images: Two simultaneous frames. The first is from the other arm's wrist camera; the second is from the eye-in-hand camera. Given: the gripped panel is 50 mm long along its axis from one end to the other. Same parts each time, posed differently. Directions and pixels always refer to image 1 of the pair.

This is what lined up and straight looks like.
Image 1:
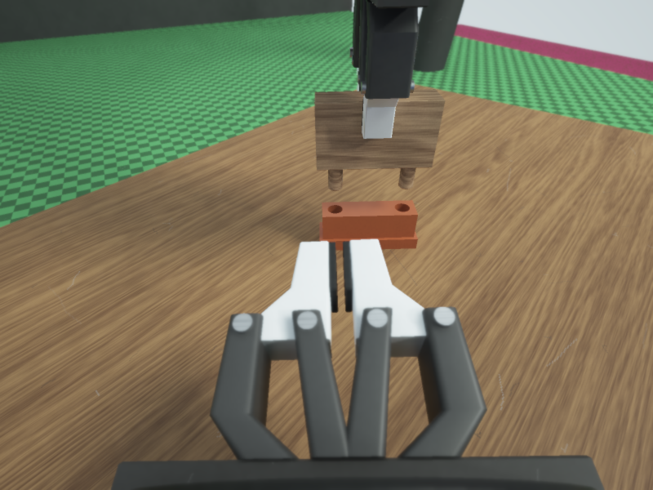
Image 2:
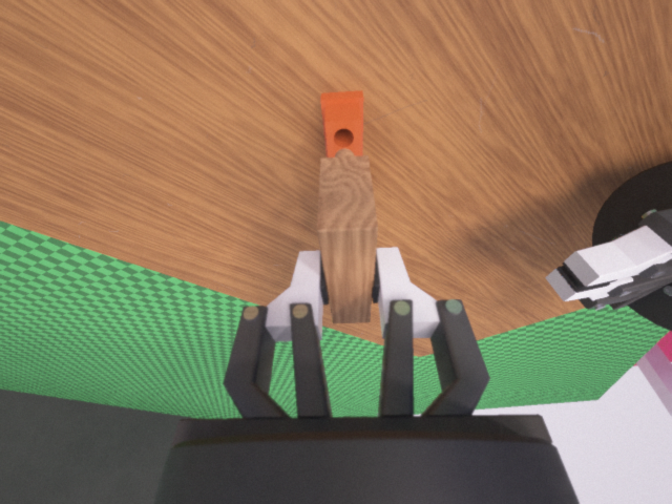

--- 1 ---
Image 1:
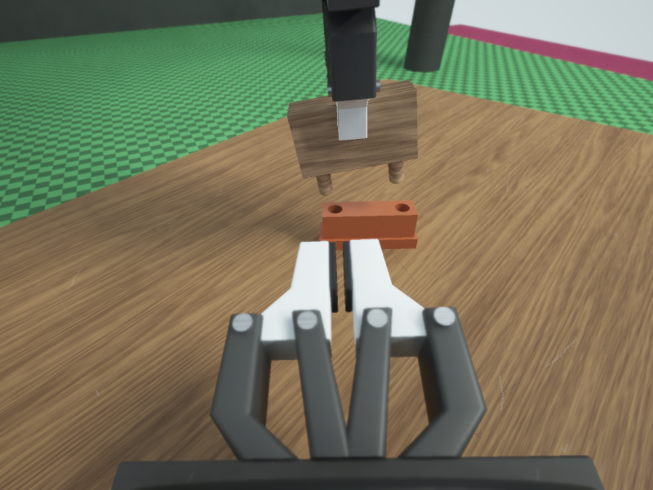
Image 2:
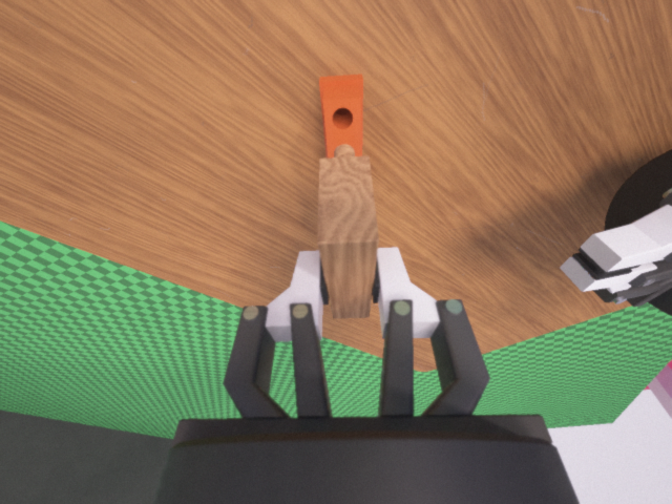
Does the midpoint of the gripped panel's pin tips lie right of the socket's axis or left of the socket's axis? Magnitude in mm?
5.1 mm left

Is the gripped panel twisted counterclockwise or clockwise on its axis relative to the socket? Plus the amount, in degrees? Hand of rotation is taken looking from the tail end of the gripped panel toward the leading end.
0 degrees

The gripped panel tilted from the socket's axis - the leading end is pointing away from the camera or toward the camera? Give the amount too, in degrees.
1 degree away

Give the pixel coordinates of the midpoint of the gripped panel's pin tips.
[361, 186]

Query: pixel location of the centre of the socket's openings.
[368, 208]

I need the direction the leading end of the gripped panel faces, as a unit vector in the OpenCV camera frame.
[0.18, 0.75, 0.63]

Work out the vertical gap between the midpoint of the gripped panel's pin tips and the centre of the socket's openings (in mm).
15.1

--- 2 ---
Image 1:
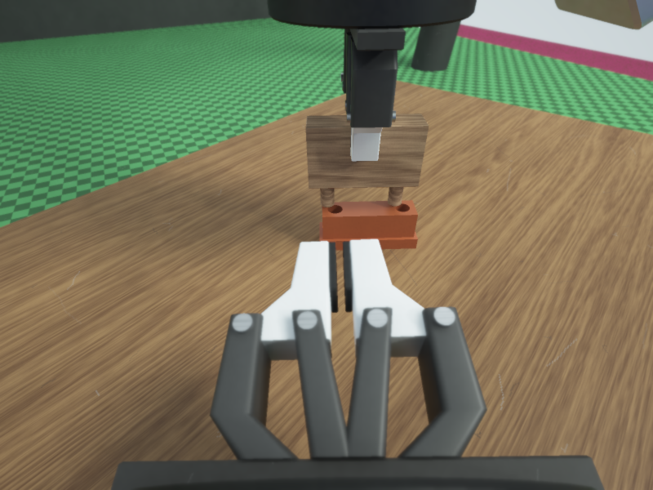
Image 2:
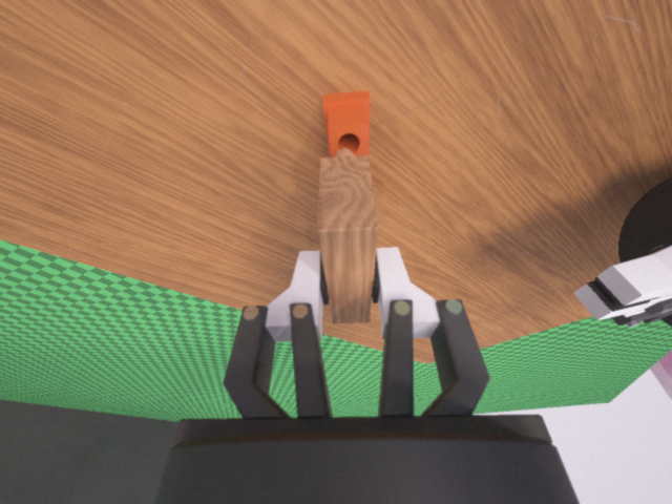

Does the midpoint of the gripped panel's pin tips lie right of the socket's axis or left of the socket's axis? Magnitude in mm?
4.8 mm left

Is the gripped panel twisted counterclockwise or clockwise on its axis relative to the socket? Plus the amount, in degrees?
1 degree clockwise

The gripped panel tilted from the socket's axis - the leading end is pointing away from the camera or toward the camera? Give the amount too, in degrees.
0 degrees

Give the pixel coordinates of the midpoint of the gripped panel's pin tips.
[360, 203]

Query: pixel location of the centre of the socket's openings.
[368, 208]

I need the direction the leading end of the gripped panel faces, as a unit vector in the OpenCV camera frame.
[0.02, 0.77, 0.64]

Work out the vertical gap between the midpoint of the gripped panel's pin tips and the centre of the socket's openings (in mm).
1.8
